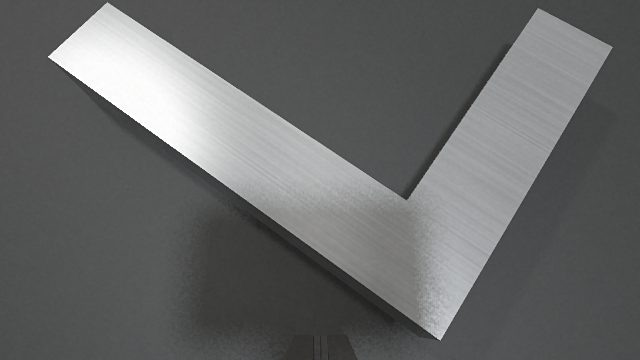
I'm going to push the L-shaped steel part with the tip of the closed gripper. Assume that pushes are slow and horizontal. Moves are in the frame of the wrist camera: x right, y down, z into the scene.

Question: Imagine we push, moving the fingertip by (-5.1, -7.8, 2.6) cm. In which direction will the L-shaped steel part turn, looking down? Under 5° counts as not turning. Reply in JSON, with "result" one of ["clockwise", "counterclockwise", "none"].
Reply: {"result": "clockwise"}

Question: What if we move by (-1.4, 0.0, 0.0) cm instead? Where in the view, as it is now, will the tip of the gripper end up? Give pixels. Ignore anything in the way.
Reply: (261, 357)

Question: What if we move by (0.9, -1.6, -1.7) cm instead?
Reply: (364, 316)

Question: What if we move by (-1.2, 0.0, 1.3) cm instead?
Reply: (274, 337)
